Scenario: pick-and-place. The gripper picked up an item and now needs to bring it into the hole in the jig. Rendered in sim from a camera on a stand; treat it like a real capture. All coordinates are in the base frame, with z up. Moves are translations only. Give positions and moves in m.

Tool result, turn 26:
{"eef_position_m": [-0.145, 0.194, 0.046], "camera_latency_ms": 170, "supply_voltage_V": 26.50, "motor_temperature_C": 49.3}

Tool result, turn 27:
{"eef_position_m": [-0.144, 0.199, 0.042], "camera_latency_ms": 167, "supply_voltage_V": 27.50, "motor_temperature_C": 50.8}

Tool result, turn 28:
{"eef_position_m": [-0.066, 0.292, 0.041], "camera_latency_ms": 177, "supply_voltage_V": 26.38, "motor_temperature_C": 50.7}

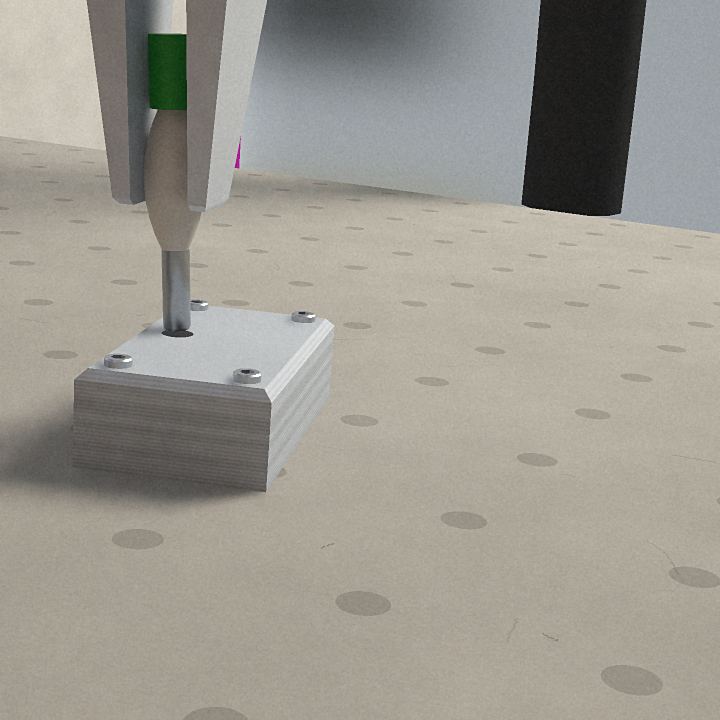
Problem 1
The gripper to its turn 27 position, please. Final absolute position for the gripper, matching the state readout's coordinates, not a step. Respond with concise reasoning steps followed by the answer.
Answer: Now at [-0.066, 0.292, 0.041]
Move by [-0.078, -0.093, 0.001]
x: -0.066 - 0.078 = -0.144
y: 0.292 - 0.093 = 0.199
z: 0.041 + 0.001 = 0.042
Answer: [-0.144, 0.199, 0.042]
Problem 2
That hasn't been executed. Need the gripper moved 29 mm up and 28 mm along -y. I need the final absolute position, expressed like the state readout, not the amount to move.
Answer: [-0.066, 0.264, 0.070]
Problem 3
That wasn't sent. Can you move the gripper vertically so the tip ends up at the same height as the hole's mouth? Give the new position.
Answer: [-0.066, 0.292, 0.041]
